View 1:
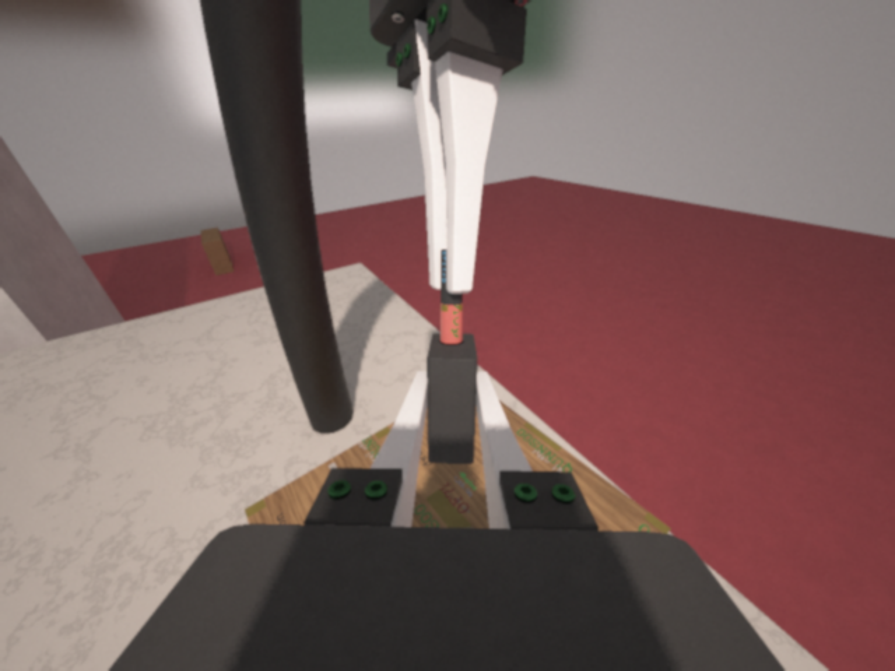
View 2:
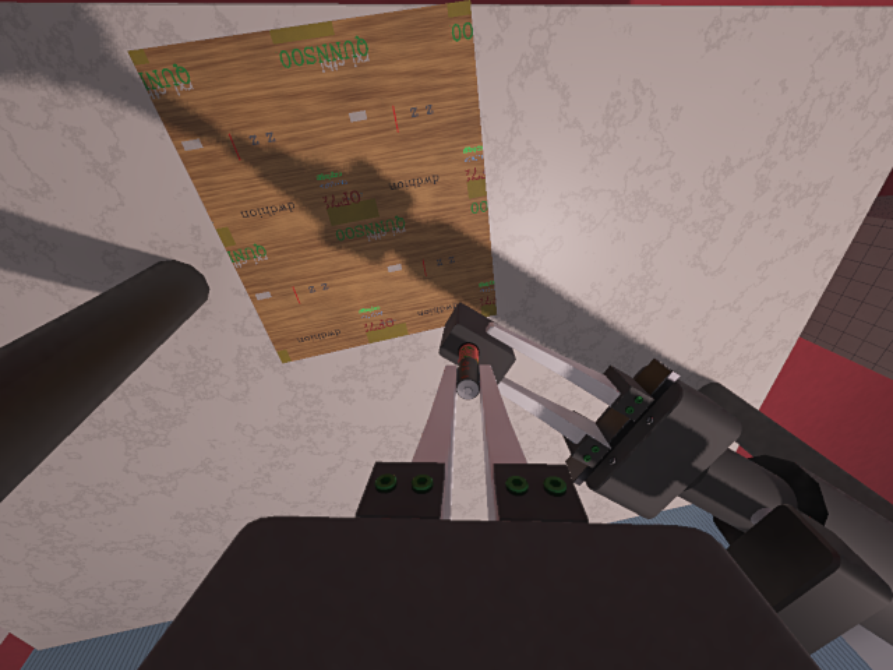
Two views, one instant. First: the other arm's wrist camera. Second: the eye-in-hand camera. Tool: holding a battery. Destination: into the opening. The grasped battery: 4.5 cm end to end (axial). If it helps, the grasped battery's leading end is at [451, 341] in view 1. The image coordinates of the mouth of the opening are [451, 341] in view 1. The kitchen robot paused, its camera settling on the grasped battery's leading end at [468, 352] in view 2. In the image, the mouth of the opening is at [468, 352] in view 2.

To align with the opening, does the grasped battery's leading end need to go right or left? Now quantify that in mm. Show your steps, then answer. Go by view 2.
Leading end at [468, 352], opening at [468, 352]
Gap along the axis ≈ 0.2 mm
Pushed straight in, it lands at [468, 352]
Its miss has a component of 0.2 px right
Scale that way ≈ 1.78 px/mm
Offset = 0.2 / 1.78 = 0.1 mm
So: left, 0.1 mm
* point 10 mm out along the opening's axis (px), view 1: [451, 321]
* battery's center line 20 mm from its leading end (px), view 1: [451, 300]
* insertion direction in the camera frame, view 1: [-0.01, 0.96, 0.28]
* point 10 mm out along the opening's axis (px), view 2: [468, 359]
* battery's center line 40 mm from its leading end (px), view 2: [467, 385]
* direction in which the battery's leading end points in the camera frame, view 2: [0.07, -0.32, 0.94]
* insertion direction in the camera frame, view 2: [0.06, -0.32, 0.95]
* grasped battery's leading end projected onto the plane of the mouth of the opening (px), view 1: [451, 341]
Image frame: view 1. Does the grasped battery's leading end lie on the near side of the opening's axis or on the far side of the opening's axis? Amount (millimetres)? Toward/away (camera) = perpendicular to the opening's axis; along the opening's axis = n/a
near side, 0.1 mm
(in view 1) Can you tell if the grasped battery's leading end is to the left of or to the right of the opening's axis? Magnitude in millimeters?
right, 0.1 mm
